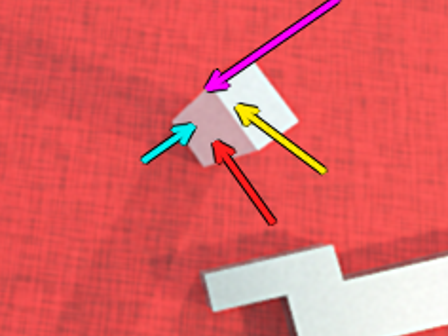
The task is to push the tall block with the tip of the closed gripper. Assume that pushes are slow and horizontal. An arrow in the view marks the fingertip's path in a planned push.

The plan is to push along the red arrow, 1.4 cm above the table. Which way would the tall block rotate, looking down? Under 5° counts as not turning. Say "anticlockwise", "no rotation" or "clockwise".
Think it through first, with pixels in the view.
The push goes from (272, 222) to (216, 144).
In the view, it goes mostly up.
The center of mass is at (222, 121). Projected to the push's height, it's at (207, 130).
The push's line passes through the center of mass.
Pushing up, through the center of mass, slides it with almost no turn.
Answer: no rotation
